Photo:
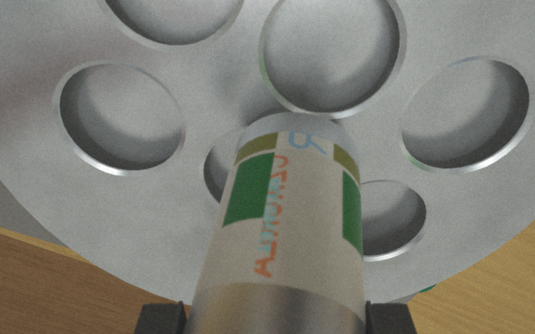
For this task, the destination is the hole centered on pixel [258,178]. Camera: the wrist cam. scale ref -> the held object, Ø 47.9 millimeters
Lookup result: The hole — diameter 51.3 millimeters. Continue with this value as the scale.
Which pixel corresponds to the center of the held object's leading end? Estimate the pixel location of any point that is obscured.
(296, 156)
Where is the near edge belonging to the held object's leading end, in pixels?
(296, 113)
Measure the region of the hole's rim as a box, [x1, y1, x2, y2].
[202, 129, 313, 219]
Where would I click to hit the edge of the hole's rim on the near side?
(255, 129)
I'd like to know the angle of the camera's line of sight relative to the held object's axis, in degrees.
46 degrees
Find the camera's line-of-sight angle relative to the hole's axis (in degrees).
37 degrees
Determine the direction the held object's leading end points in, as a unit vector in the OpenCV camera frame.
[0.15, -0.72, 0.68]
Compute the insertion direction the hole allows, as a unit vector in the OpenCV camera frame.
[0.01, -0.55, 0.83]
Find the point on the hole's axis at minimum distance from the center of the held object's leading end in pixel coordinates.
(257, 198)
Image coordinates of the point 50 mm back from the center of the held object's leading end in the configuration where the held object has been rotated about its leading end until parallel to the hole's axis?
(307, 252)
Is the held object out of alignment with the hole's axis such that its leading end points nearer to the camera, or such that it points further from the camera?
nearer
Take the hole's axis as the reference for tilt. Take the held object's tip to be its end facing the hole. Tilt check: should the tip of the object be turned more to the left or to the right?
left
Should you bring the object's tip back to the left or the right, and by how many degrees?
The left, 8°
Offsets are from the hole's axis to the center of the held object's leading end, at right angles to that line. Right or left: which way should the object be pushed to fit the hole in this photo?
It should be pushed to the left.
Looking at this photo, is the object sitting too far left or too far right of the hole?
It's sitting too far right.
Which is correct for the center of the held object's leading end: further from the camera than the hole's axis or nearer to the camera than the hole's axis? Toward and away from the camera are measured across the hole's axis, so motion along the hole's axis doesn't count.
nearer
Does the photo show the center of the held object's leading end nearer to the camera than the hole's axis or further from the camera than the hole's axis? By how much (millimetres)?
nearer, 21 mm
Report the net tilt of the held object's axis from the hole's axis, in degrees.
15 degrees
